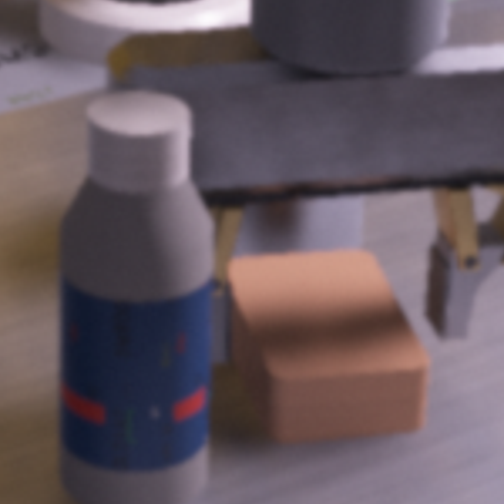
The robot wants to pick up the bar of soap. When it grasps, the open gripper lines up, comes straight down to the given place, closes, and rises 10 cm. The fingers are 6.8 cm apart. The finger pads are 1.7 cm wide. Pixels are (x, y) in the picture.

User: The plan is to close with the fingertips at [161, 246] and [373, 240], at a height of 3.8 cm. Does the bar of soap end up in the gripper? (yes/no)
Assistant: no
